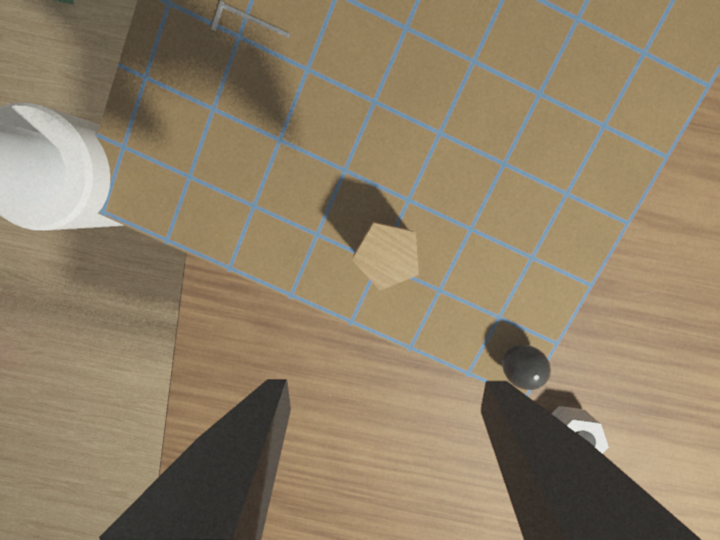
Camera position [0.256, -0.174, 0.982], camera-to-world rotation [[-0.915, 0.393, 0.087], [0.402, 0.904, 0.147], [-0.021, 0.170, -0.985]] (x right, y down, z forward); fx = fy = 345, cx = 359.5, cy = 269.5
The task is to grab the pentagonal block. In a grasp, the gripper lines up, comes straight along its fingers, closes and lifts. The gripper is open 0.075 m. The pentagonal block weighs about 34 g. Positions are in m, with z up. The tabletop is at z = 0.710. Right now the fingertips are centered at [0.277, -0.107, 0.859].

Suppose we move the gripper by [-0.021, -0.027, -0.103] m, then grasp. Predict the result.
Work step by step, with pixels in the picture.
Open fingertips: [334, 267] and [447, 267]
Their height above the table: 0.045 m
Way in: clear.
Between the pads: nothing. They close 0.003 m short of it.
Answer: The fingers miss it, and close on air.

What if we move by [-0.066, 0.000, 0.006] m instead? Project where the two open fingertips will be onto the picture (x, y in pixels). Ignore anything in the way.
[452, 335] and [666, 335]

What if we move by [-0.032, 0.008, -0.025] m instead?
[372, 355] and [538, 356]

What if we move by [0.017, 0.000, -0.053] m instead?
[283, 354] and [420, 354]

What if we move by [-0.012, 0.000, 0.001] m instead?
[316, 383] and [512, 385]
